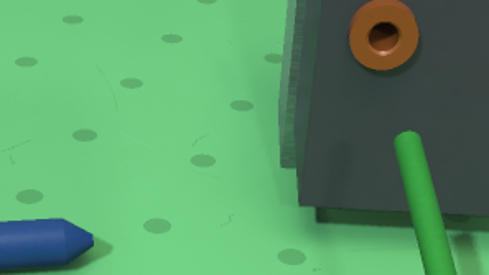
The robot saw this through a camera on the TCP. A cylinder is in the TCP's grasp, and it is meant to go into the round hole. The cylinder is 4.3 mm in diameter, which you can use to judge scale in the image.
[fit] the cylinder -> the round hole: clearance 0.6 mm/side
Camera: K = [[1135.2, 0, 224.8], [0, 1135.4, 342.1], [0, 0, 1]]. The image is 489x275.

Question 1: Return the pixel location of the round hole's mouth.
(384, 38)
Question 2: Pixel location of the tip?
(407, 141)
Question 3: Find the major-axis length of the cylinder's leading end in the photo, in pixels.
28 px
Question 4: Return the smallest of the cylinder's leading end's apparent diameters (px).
20 px
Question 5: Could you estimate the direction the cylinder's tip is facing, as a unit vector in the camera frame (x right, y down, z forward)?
[-0.08, -0.79, 0.61]
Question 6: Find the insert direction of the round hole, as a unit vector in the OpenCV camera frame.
[0.02, -0.63, 0.78]
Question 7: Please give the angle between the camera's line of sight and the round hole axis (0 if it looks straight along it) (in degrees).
25 degrees
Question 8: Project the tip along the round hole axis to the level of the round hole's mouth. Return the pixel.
(385, 42)
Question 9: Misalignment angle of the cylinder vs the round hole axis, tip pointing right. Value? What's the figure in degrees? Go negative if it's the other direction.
-1
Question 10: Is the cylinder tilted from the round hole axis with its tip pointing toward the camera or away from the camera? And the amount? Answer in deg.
toward, 14 degrees
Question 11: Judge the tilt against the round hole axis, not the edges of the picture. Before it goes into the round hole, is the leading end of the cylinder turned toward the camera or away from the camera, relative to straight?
toward
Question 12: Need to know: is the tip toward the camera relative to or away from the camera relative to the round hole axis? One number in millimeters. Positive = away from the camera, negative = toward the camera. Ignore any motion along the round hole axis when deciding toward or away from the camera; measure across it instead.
+0.9
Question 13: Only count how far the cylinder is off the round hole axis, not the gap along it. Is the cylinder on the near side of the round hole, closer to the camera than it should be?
No
